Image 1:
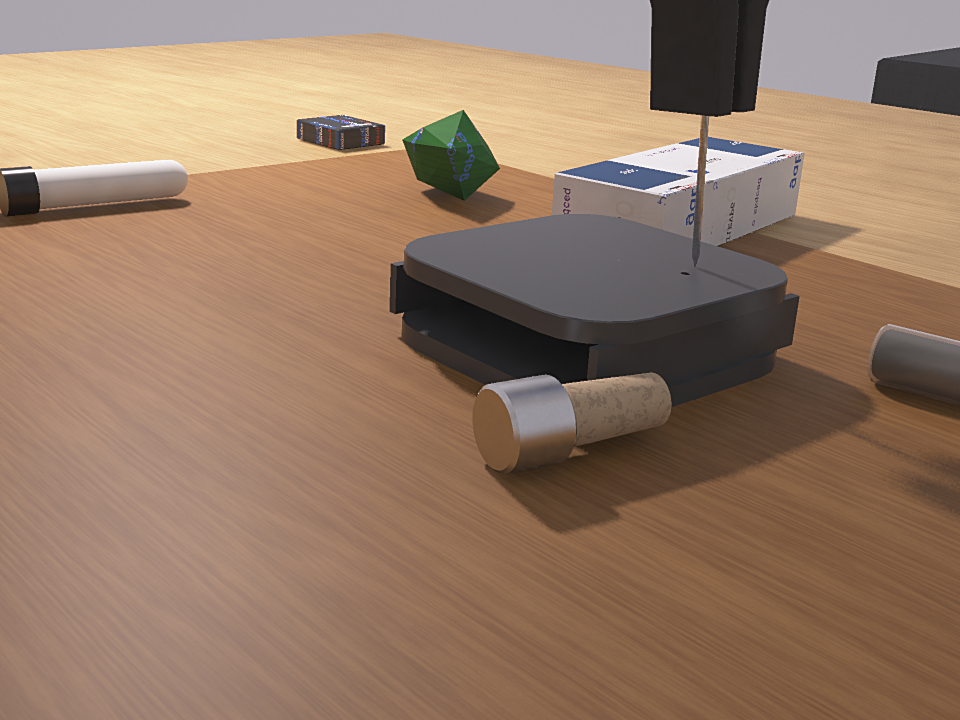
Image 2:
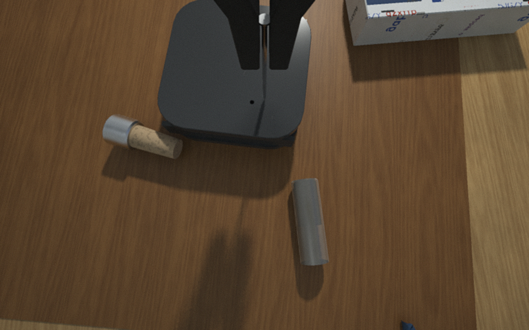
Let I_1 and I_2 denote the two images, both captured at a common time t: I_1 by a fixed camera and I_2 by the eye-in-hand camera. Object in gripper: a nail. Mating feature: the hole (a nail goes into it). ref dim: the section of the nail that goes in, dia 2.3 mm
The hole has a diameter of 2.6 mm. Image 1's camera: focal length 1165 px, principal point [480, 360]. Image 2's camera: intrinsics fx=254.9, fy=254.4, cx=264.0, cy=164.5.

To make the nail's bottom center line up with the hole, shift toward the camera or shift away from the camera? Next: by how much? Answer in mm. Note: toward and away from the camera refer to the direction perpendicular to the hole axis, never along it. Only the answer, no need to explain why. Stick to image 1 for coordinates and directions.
7.5 mm toward
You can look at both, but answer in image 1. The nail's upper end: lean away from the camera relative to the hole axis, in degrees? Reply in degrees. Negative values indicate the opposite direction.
+1
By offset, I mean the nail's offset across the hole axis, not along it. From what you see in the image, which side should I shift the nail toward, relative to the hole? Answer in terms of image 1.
The left
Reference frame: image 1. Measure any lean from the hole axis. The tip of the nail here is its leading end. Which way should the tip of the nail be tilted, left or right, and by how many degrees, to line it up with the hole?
Left, 3 degrees
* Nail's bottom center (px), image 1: [694, 266]
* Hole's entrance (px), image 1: [685, 273]
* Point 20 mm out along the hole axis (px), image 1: [693, 204]
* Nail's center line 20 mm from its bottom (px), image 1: [699, 197]
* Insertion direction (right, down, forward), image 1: [-0.05, 0.93, 0.36]
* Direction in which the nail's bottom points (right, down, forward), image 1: [-0.01, 0.94, 0.33]
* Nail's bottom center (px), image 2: [264, 99]
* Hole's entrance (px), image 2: [251, 102]
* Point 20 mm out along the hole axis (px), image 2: [250, 86]
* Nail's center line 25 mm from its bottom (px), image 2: [264, 75]
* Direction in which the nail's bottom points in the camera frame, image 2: [0.00, 0.24, 0.97]
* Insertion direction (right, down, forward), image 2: [-0.01, 0.18, 0.98]
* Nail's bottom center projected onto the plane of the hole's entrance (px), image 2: [264, 99]
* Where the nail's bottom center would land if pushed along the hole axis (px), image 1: [694, 267]
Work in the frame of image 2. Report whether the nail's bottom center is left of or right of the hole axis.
Right
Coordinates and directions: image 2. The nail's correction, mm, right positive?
-7.7 mm
